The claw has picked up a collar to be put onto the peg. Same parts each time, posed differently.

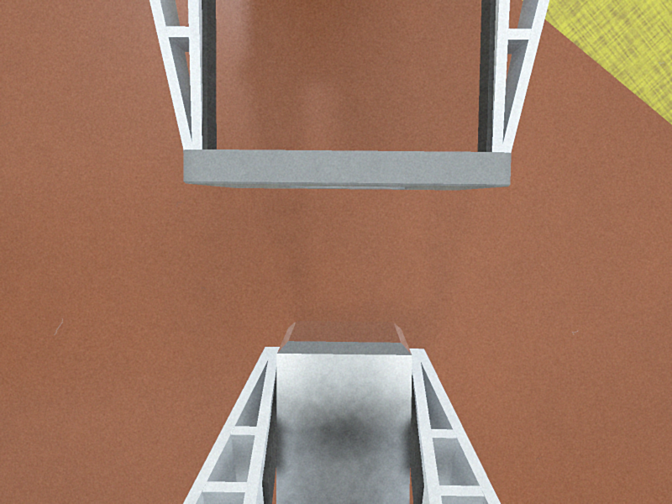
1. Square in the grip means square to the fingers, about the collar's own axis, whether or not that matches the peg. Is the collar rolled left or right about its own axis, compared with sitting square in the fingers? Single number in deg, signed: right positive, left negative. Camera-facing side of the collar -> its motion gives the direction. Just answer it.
0

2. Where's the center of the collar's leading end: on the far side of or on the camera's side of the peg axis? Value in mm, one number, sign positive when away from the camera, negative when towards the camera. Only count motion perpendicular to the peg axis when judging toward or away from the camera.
0.0

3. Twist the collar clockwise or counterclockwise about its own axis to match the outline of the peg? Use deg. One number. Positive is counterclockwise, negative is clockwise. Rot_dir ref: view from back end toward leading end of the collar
0

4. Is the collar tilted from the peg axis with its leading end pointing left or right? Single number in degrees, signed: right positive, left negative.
0

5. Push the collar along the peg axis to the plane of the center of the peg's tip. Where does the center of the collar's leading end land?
[344, 330]

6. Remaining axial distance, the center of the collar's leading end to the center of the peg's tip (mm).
27.5 mm

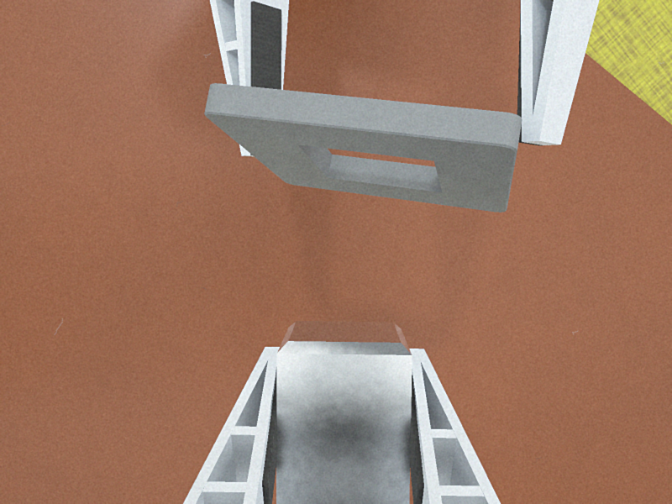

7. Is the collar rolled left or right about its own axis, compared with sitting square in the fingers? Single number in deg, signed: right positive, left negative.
27

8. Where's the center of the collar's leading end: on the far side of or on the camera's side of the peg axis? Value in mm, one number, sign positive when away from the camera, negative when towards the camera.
1.2

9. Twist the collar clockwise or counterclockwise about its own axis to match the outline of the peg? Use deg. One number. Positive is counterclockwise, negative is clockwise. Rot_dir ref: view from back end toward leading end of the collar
12

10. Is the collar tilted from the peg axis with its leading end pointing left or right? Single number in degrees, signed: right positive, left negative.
-9

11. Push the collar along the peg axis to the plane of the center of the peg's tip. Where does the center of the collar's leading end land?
[372, 330]

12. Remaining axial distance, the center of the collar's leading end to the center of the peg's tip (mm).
30.8 mm

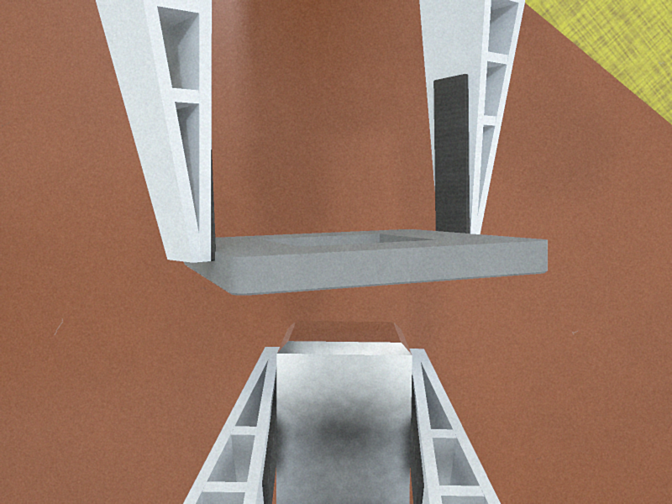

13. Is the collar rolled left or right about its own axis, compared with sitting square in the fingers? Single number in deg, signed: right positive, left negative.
-19

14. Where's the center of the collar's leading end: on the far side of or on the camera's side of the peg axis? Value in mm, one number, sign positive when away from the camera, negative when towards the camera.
-8.4

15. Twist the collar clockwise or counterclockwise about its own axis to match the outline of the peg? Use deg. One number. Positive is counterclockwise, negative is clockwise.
-21

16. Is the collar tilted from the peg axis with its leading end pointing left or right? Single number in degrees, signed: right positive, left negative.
2

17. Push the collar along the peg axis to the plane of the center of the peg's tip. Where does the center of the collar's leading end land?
[344, 339]

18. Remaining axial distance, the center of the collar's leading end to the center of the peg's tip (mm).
13.0 mm

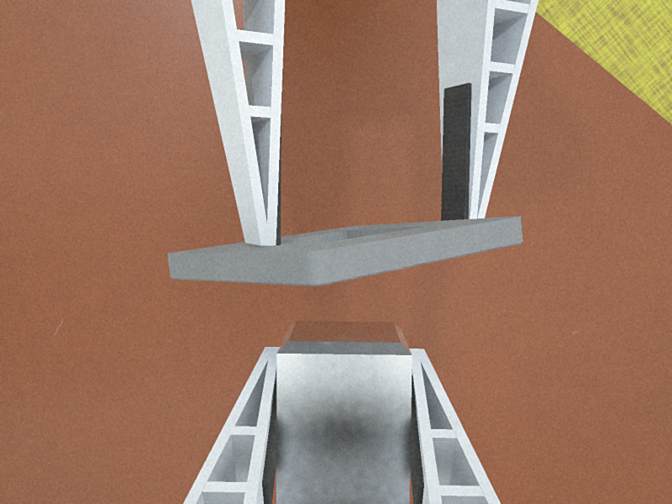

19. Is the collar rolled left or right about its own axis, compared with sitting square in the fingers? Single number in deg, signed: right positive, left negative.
12

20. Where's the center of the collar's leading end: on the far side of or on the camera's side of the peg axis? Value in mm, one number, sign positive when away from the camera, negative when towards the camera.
3.4

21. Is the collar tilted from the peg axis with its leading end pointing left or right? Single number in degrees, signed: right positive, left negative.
7

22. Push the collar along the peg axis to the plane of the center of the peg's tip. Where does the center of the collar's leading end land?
[341, 327]

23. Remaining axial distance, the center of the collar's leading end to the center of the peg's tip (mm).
13.1 mm

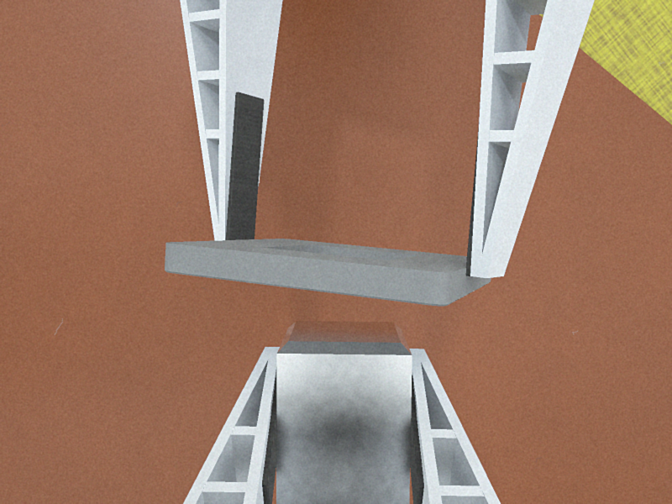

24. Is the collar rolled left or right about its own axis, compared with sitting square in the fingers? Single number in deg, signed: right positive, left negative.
12

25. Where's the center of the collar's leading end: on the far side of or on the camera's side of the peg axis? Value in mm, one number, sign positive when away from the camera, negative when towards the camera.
3.6

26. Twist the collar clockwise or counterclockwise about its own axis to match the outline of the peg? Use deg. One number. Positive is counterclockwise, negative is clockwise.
20

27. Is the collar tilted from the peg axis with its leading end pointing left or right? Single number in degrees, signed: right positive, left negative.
-4

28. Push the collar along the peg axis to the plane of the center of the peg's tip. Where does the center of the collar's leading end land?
[343, 327]

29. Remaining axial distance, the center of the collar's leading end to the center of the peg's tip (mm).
9.9 mm

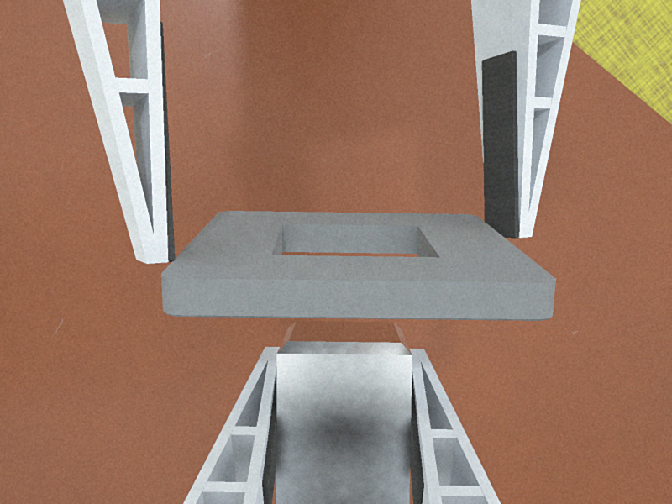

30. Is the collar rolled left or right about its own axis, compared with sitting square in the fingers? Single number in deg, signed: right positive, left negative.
-25

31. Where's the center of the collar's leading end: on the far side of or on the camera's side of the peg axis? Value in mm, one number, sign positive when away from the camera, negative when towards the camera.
-18.5

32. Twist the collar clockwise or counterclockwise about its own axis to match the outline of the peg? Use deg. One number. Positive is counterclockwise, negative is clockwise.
-2

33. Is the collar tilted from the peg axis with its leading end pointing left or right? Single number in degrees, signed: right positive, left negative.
-1

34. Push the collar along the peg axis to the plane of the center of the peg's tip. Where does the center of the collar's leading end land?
[351, 352]

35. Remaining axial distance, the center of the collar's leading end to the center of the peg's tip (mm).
13.8 mm

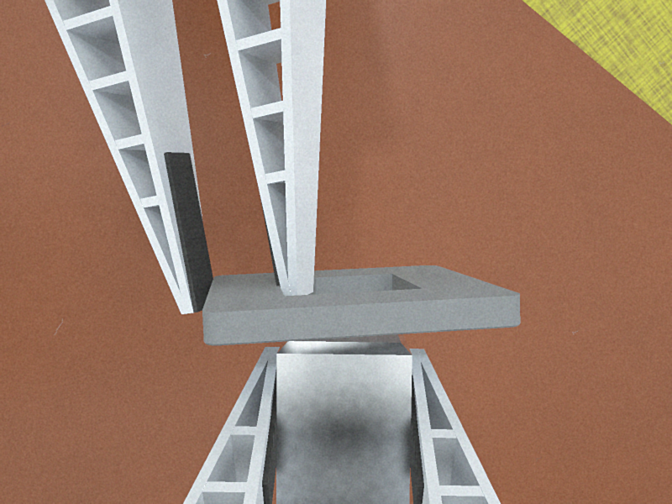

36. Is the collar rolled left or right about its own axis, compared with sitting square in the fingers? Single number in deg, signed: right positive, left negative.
27

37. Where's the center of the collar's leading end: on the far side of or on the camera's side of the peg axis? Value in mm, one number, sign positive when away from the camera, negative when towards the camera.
-0.2

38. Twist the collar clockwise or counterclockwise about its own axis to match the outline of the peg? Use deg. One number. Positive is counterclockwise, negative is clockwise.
-9

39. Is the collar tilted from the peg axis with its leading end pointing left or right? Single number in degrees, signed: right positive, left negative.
2

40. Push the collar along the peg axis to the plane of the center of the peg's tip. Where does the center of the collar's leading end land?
[344, 331]

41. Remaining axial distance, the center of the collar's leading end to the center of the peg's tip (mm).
4.0 mm

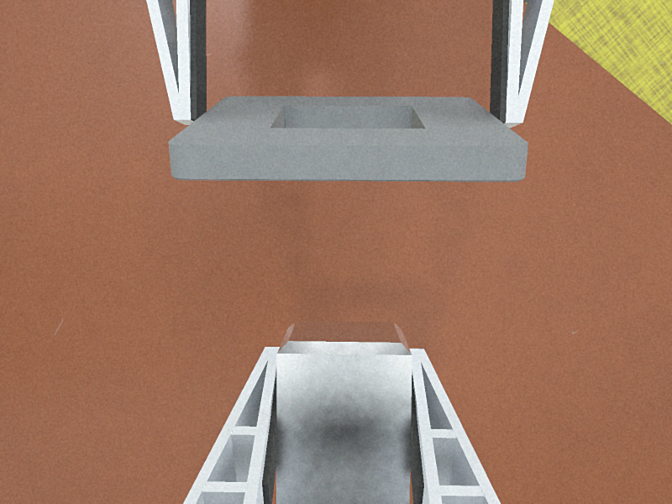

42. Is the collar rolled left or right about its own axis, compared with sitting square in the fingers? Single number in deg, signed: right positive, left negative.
0

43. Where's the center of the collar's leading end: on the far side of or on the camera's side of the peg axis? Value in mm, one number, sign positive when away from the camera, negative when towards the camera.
-8.7

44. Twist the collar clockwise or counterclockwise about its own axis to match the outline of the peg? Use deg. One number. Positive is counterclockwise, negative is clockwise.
0

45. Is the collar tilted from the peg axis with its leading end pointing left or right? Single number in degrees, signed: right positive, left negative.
0

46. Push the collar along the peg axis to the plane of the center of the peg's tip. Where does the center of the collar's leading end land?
[345, 340]

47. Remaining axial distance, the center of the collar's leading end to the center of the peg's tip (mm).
34.7 mm
